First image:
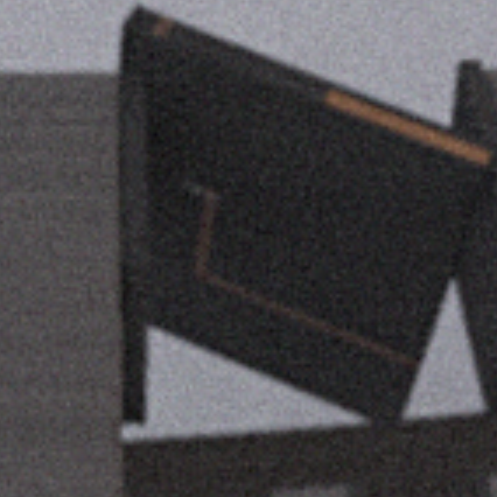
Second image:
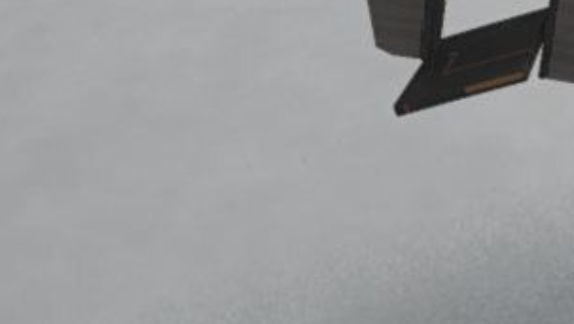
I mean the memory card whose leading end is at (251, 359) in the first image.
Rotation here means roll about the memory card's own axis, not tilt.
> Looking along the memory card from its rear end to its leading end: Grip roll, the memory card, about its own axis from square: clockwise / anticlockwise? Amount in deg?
27° clockwise
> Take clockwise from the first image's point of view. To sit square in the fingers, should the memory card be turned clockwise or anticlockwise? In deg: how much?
27° anticlockwise
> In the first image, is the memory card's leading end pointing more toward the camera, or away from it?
away
